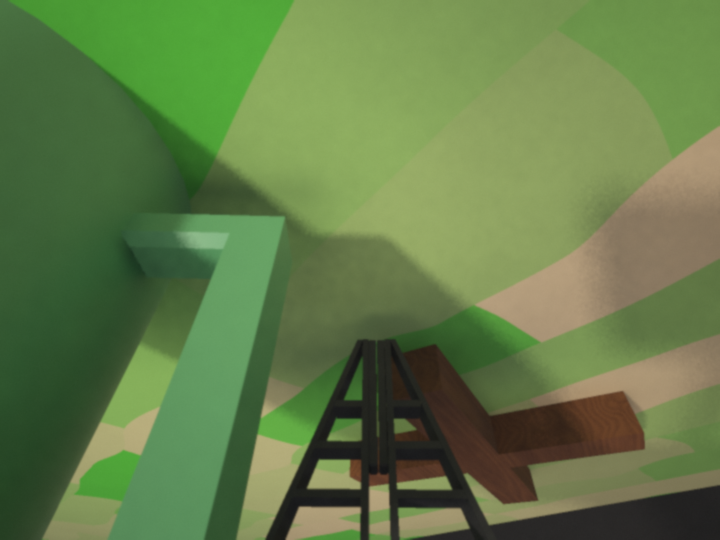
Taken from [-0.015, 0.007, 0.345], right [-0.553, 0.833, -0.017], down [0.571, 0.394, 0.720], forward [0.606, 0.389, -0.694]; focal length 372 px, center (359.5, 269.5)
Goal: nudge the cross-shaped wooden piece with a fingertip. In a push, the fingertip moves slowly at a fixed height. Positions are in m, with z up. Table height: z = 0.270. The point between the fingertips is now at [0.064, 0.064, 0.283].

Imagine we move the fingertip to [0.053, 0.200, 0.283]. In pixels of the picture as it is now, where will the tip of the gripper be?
[650, 434]

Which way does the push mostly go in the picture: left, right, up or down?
right

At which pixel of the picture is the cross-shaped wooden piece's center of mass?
[478, 445]

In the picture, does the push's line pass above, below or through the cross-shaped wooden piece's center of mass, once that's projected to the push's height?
Above it

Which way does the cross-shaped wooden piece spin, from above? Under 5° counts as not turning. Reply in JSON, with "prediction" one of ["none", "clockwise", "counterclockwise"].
{"prediction": "clockwise"}

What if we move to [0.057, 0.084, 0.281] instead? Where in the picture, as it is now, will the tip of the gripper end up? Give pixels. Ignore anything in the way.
[442, 351]
